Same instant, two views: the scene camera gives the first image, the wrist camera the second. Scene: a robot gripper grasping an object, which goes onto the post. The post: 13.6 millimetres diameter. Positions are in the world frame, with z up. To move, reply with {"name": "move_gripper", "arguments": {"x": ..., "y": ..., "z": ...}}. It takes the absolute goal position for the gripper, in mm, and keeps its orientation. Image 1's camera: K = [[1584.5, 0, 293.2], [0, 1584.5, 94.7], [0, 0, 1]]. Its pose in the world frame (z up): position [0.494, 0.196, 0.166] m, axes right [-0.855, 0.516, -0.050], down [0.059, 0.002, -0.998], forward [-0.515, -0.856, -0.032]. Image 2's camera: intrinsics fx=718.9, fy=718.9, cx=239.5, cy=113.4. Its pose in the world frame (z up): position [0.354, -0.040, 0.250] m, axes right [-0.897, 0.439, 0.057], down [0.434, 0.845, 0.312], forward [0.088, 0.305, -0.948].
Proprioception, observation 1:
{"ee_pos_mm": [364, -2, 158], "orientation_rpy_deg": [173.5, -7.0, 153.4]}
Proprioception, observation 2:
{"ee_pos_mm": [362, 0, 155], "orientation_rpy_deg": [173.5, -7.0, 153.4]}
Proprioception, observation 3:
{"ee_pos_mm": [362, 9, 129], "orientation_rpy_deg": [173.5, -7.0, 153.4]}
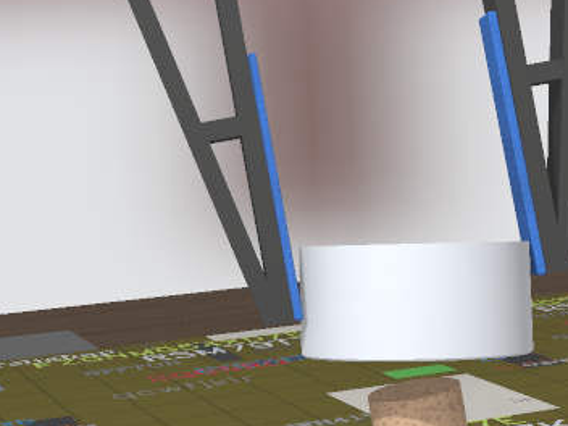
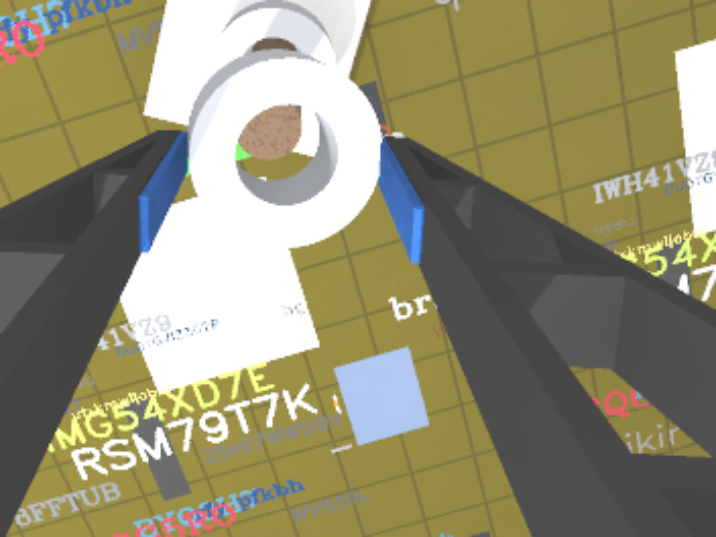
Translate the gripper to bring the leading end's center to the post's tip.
{"name": "move_gripper", "arguments": {"x": 363, "y": 9, "z": 124}}
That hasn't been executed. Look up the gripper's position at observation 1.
[364, -2, 158]
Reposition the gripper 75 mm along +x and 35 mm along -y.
{"name": "move_gripper", "arguments": {"x": 437, "y": -26, "z": 129}}
